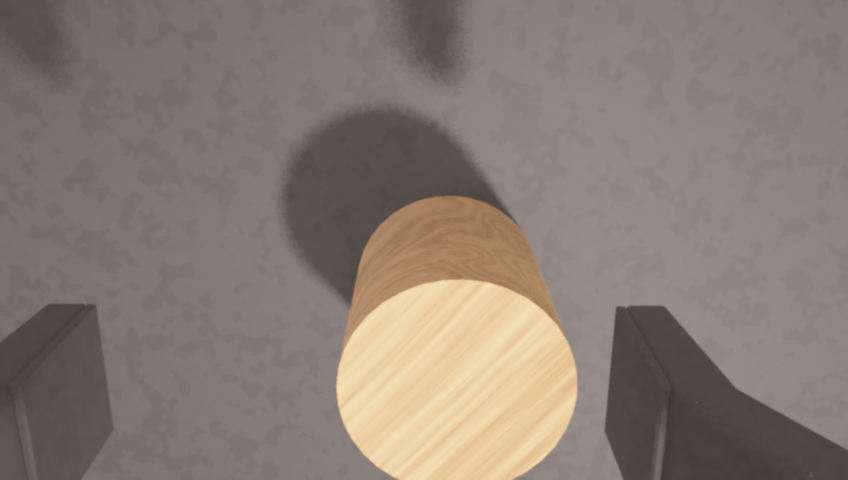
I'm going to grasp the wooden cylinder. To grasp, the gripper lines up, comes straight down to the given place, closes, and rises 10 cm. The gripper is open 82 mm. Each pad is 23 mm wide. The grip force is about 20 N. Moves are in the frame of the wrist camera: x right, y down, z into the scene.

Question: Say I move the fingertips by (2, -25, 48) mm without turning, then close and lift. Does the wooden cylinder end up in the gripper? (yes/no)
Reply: no
